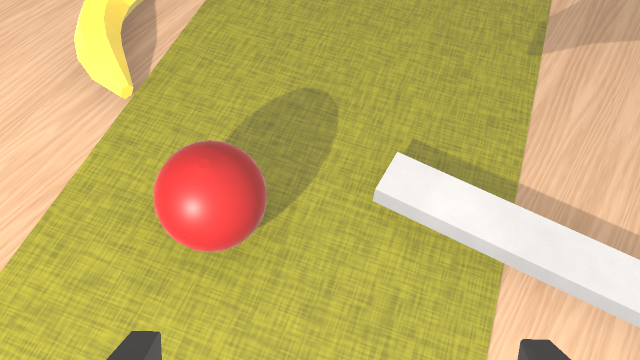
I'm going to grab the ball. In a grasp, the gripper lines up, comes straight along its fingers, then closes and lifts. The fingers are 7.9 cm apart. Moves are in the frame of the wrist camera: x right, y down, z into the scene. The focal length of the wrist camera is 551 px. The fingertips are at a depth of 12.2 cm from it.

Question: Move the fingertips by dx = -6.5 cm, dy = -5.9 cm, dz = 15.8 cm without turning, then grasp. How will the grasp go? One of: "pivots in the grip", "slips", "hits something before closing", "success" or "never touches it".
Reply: slips

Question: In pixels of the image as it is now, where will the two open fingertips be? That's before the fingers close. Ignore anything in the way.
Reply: [123, 138] and [279, 143]

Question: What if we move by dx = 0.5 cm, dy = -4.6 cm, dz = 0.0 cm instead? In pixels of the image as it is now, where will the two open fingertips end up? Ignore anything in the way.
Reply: [185, 143] and [540, 155]

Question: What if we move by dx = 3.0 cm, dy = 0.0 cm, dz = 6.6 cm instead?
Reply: [305, 292] and [535, 297]
